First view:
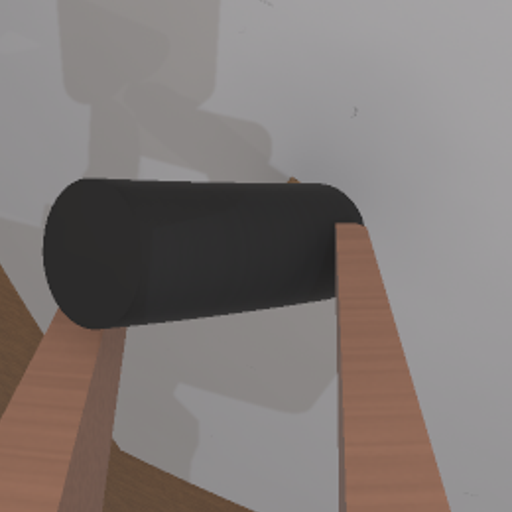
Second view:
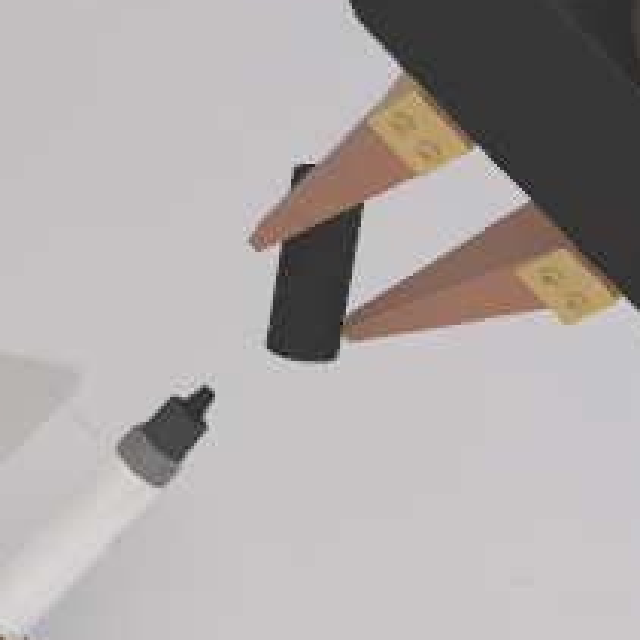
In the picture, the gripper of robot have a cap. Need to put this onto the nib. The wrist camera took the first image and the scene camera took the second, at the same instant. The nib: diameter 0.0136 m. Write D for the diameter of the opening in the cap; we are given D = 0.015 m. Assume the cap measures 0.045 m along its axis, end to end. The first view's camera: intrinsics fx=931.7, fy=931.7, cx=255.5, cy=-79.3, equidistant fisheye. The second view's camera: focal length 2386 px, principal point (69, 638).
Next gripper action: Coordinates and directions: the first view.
Tilt the cap's rear end 33.6° right, pivoting on its leading end. Move the cap 10 mm left and 1 mm down in the image. Then slide it straight on.

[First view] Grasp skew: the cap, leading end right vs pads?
yes

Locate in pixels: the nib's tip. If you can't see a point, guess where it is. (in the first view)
(266, 239)

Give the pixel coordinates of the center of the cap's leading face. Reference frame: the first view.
(318, 241)

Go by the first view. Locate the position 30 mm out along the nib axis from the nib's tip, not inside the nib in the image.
(244, 251)

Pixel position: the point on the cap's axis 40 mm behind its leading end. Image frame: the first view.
(120, 253)

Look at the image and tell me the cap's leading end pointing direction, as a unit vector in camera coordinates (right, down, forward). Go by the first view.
[0.65, 0.22, 0.73]

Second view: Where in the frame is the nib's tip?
(210, 391)

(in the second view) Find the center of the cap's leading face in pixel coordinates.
(301, 351)

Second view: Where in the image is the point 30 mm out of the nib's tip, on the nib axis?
(291, 303)

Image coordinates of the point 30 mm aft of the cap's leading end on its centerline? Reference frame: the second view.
(320, 233)

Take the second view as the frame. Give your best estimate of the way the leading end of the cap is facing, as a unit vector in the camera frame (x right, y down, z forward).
[-0.12, 0.90, 0.41]

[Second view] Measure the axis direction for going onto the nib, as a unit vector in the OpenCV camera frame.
[-0.65, 0.68, 0.35]

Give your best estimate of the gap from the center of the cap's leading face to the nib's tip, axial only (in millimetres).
23 mm

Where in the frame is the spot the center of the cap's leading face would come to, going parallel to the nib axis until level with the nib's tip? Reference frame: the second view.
(240, 415)

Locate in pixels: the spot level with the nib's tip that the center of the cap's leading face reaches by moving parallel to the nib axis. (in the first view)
(324, 234)

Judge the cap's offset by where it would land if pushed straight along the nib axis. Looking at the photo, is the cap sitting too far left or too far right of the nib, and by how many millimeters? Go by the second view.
Too far right, 10 mm
